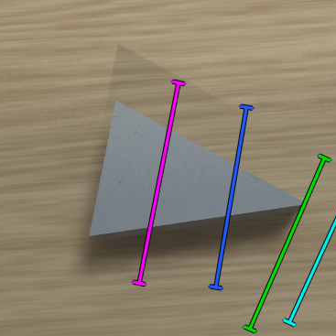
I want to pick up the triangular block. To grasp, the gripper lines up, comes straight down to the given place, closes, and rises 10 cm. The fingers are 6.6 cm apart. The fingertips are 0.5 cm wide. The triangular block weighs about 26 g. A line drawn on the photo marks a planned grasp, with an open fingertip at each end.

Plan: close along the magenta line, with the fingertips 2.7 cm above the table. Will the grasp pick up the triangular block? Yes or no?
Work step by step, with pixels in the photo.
Open fingertips: (139, 283) and (178, 82)
Way in: clear.
Between the pads: nothing. They close 0.9 cm short of it.
Answer: No
